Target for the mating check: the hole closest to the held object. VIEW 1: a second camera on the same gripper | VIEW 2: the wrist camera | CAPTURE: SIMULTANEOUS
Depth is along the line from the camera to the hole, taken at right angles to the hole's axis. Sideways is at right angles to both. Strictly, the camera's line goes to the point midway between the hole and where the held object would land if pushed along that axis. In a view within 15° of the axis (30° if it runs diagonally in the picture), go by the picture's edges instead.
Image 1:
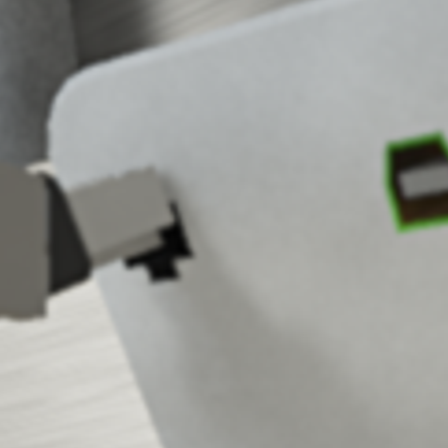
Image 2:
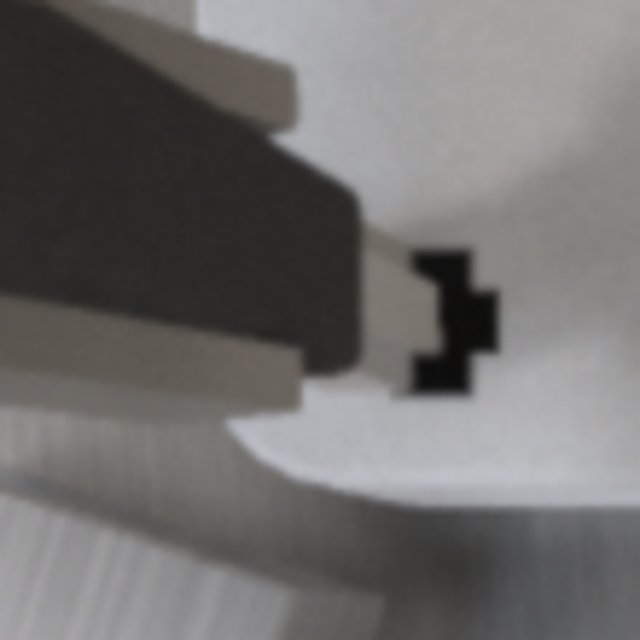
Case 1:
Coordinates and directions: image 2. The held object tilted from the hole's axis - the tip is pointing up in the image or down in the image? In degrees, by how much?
0 degrees
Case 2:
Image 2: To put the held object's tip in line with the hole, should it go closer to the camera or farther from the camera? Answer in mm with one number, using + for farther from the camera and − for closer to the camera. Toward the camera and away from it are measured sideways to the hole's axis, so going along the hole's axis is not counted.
-4.1
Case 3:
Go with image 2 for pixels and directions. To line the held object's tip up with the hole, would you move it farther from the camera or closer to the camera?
Closer
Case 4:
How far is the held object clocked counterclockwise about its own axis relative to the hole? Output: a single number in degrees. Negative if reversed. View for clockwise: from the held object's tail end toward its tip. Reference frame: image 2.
0
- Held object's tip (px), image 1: (131, 200)
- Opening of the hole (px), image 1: (149, 236)
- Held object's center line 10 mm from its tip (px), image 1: (71, 221)
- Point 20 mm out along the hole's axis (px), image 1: (28, 285)
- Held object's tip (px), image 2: (370, 320)
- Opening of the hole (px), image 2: (431, 322)
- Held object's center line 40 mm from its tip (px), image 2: (80, 190)
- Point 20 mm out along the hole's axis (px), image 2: (320, 266)
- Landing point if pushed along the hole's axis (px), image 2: (375, 322)
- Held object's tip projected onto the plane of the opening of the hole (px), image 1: (135, 198)
